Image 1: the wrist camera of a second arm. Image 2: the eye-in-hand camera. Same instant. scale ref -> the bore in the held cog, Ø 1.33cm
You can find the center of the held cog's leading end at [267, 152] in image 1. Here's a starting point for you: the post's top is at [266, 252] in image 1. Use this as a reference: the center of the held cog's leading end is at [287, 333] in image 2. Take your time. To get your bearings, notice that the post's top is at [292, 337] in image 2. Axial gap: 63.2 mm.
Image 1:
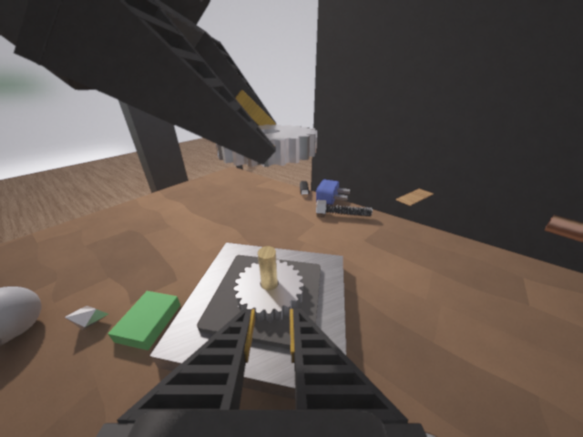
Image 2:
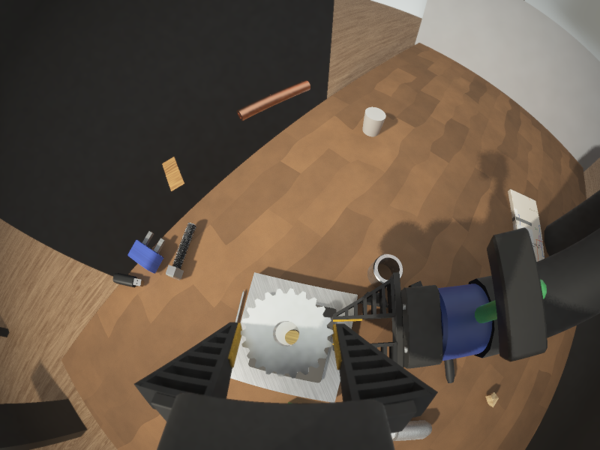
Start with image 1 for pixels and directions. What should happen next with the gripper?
Move the held cog 0.0044 m to the left. Then push it straight on.
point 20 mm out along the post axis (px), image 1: [264, 226]
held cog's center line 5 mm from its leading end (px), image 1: [266, 142]
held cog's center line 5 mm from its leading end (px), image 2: [286, 333]
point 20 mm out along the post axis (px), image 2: [291, 338]
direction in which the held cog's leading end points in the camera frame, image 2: [0.05, 0.41, 0.91]
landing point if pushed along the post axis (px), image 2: [292, 332]
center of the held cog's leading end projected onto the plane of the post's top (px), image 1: [273, 252]
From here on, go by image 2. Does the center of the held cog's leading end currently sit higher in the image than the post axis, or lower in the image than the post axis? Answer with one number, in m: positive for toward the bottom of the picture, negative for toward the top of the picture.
-0.0044
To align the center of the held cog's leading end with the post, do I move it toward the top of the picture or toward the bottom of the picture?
down
